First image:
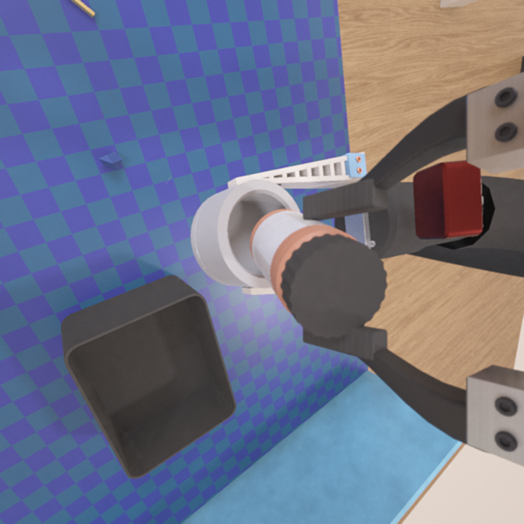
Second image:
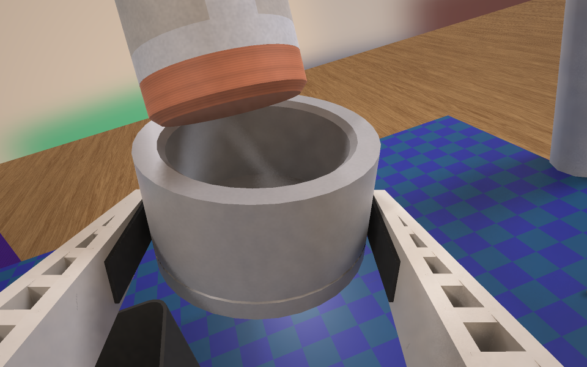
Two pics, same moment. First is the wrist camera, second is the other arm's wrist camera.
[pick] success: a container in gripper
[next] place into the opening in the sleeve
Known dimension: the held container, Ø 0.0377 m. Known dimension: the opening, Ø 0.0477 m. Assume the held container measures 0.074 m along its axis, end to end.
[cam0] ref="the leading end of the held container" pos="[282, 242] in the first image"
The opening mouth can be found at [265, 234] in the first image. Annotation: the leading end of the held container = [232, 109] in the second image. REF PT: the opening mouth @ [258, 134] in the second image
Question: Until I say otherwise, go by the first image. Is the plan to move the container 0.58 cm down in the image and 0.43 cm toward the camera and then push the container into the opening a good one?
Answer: Not yet. That move goes the wrong way. Tilt the container's back end 14° up in the image and 26° away from the camera, pivoting on its leading end. Shift the container 0.58 cm up in the image and 0.43 cm toward the camera. Then slide it straight in.
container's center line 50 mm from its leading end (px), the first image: [314, 270]
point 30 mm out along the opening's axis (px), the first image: [302, 228]
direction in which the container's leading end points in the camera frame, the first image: [-0.20, -0.31, 0.93]
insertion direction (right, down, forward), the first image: [-0.59, 0.00, 0.81]
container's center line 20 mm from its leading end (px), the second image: [210, 25]
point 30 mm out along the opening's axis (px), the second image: [254, 9]
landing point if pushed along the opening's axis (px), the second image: [234, 141]
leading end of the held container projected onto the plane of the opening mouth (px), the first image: [272, 243]
